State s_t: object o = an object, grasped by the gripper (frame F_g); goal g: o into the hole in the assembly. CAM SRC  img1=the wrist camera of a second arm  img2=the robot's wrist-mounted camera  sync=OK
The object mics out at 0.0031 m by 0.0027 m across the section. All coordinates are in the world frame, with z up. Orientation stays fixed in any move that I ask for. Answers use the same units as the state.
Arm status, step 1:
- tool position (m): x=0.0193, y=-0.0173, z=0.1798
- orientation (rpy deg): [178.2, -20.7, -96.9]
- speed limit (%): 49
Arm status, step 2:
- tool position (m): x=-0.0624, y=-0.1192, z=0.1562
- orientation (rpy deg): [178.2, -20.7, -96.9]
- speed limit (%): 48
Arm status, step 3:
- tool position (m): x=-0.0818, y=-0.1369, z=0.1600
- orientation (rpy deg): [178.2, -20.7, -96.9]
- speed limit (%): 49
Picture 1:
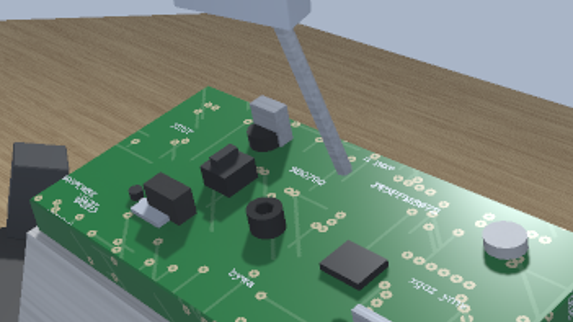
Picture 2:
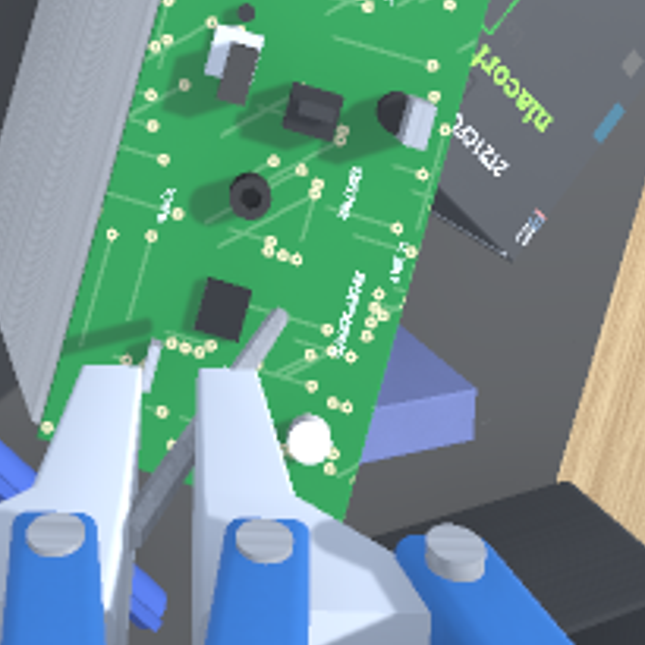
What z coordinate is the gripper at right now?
0.1600 m

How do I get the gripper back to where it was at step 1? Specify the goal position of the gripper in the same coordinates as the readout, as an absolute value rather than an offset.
x=0.0193, y=-0.0173, z=0.1798
